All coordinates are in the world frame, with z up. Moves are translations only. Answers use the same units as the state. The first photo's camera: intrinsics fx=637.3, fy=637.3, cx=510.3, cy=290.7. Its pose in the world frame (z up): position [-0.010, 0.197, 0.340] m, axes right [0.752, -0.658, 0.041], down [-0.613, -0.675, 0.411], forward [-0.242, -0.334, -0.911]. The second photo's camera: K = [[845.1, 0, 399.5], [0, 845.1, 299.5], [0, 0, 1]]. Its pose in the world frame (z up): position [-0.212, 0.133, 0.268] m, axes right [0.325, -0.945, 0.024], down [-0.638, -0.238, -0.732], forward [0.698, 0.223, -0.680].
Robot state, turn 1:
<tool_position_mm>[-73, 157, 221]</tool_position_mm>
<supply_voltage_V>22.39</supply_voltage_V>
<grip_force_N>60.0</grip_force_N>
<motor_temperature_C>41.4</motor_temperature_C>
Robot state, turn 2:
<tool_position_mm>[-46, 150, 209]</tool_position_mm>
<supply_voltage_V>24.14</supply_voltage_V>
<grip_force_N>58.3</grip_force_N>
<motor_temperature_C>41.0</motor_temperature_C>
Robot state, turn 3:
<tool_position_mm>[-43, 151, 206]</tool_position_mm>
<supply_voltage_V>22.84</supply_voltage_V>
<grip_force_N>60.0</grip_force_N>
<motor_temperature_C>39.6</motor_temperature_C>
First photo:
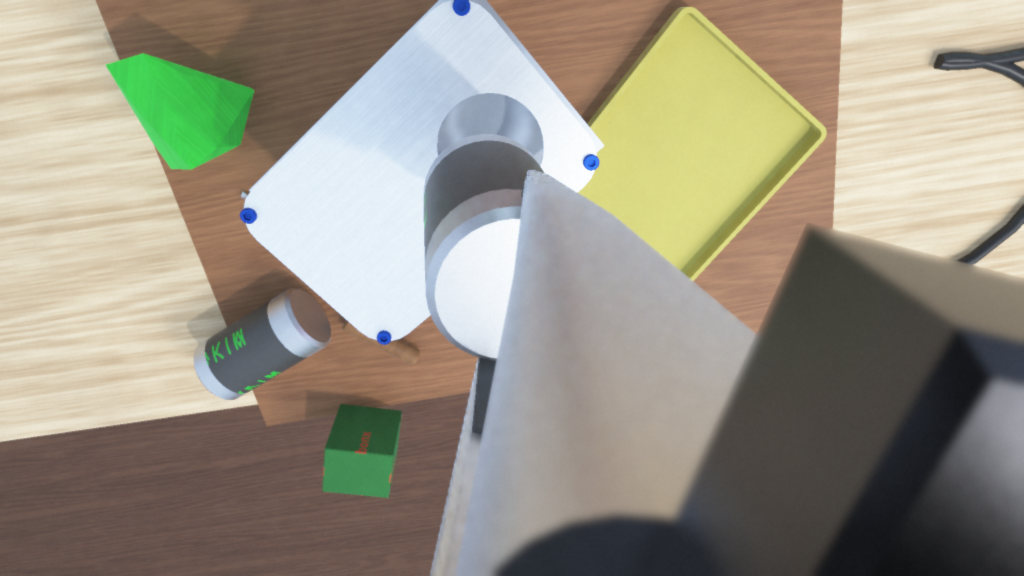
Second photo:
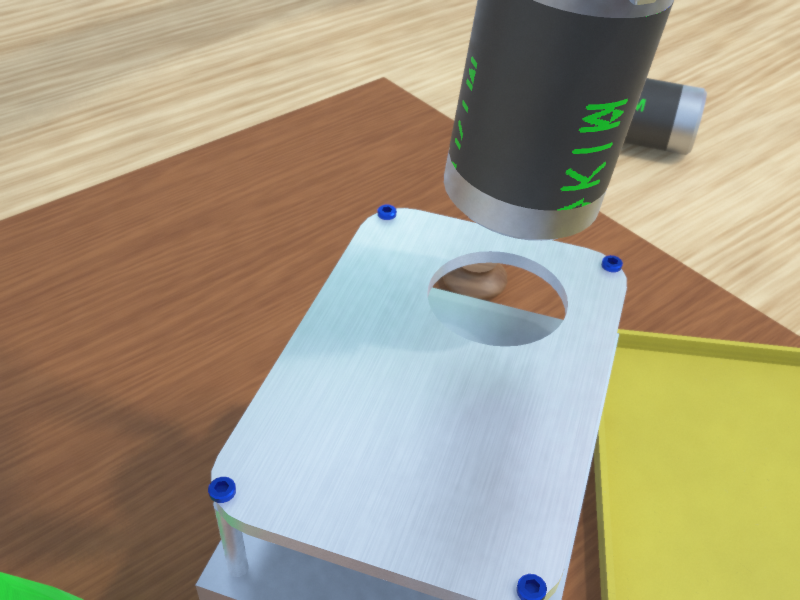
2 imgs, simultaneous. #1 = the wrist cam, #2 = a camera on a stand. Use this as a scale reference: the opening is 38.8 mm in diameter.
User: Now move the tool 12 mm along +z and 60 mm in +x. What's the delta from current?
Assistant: [60, 0, 12]
